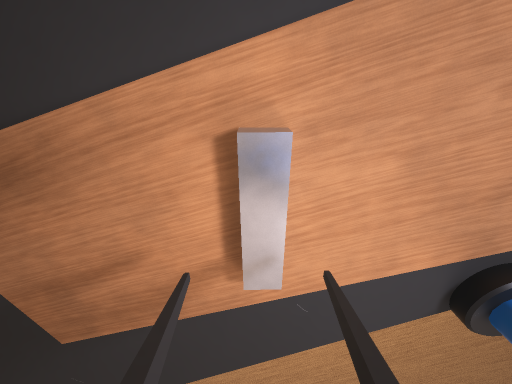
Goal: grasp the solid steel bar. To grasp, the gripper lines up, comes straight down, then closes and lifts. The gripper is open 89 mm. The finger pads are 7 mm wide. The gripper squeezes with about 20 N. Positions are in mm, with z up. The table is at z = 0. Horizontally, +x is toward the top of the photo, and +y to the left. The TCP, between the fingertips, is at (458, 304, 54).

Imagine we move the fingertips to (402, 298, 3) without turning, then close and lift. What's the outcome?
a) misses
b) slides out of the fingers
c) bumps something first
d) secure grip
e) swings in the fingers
e

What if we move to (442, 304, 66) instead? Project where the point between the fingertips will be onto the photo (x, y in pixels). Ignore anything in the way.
(256, 306)

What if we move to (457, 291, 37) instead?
(274, 256)

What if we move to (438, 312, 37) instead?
(246, 274)

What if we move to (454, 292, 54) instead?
(275, 278)

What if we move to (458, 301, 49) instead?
(261, 267)

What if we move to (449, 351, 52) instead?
(189, 281)

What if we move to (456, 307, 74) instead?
(252, 302)
